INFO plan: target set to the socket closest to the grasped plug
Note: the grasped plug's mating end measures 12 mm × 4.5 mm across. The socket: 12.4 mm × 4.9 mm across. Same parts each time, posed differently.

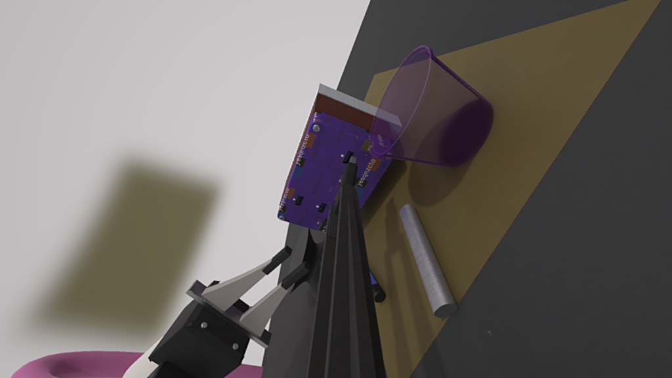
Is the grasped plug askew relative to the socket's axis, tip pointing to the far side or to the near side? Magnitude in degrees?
Near side, 0.7°
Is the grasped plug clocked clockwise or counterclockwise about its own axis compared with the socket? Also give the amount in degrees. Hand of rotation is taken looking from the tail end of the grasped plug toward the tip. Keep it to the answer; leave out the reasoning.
Counterclockwise, 8.0°
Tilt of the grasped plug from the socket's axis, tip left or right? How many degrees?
Right, 8.5°
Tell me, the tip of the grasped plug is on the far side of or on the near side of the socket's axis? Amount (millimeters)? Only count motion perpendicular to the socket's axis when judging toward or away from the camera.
Near side, 2 mm
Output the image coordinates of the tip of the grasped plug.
(351, 162)
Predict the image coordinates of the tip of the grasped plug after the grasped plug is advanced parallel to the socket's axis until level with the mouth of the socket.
(351, 155)

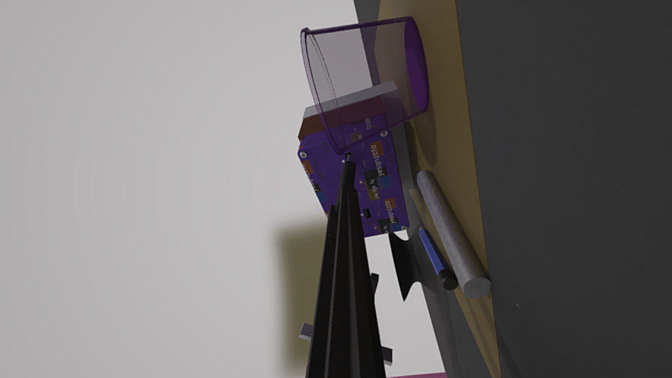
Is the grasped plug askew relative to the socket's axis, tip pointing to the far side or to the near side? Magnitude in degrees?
Near side, 3.2°
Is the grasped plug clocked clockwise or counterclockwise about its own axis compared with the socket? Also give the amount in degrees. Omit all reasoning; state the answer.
Clockwise, 31.1°
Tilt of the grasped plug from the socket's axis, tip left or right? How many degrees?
Right, 6.0°
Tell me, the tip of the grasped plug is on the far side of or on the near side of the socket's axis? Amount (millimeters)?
0 mm
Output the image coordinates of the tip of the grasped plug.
(349, 160)
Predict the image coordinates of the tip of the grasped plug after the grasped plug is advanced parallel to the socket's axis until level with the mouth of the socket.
(349, 159)

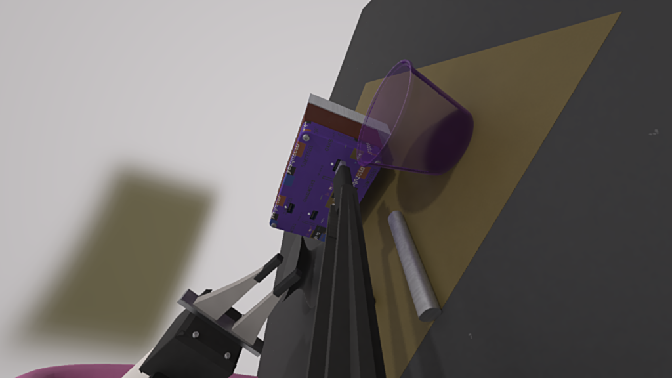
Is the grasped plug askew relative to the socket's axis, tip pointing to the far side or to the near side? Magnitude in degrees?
Far side, 2.9°
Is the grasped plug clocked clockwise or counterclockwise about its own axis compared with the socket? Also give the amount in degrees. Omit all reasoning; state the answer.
Clockwise, 1.2°
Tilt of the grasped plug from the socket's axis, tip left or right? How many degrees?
Left, 2.7°
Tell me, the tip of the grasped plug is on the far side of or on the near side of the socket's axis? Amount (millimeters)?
Near side, 6 mm
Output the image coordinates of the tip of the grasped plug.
(340, 167)
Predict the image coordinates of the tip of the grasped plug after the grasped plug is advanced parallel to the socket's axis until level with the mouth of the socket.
(340, 159)

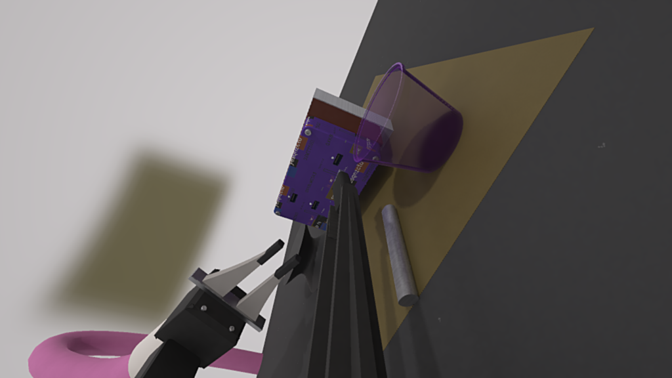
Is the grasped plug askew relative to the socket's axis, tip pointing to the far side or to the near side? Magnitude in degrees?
Far side, 16.5°
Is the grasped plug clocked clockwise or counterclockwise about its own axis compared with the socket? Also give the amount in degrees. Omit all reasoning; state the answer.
Counterclockwise, 0.1°
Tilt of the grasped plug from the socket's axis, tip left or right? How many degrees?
Left, 5.9°
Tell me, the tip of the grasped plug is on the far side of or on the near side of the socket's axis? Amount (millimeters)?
Near side, 1 mm
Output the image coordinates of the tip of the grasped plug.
(339, 176)
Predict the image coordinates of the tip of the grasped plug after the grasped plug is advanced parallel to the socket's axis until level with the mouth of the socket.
(340, 159)
